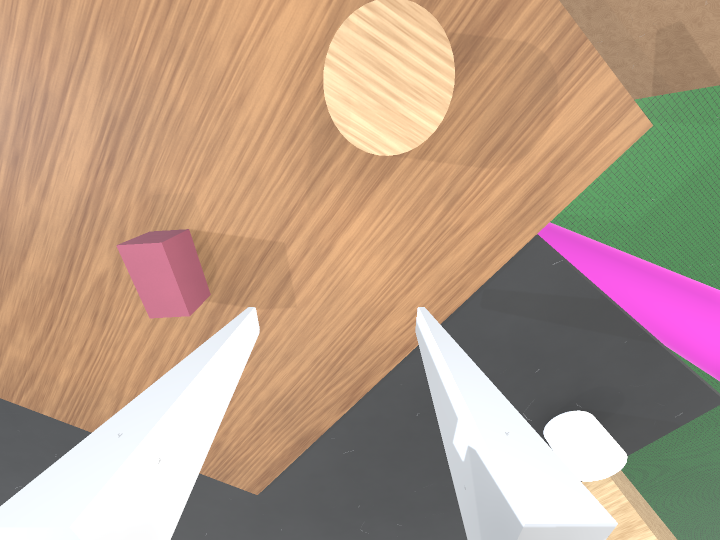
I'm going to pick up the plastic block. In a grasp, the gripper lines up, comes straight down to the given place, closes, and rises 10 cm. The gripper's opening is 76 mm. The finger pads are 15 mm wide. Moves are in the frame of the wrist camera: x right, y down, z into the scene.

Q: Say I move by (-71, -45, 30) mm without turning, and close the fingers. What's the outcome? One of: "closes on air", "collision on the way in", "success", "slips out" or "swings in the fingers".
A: collision on the way in
